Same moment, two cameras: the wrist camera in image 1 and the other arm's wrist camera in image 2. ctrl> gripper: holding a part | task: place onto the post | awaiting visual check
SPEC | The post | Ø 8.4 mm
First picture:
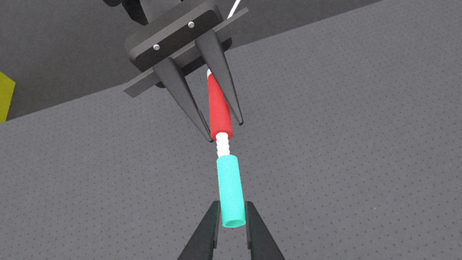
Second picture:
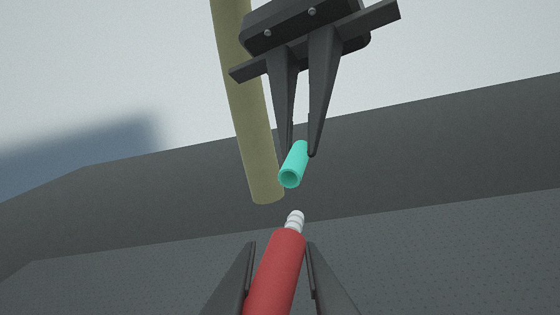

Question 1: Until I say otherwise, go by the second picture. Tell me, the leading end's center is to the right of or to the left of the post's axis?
Left

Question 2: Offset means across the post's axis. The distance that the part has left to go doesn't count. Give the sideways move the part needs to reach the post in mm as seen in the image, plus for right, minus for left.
+10 mm

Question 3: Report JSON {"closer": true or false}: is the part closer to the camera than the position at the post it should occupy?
{"closer": true}

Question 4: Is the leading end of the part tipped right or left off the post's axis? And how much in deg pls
Right, 1 deg

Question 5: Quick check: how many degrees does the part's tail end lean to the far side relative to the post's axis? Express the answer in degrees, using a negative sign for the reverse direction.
0

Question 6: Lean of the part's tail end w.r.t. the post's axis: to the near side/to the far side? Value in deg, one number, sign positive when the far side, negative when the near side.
0
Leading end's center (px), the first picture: (227, 160)
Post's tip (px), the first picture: (224, 157)
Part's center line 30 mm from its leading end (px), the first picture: (233, 212)
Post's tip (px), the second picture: (297, 215)
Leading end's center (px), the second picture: (288, 178)
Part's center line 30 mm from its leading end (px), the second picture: (300, 152)
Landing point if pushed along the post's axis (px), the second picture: (283, 190)
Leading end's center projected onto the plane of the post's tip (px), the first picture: (225, 144)

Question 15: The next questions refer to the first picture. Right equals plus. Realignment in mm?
-2 mm

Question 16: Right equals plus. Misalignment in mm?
2 mm
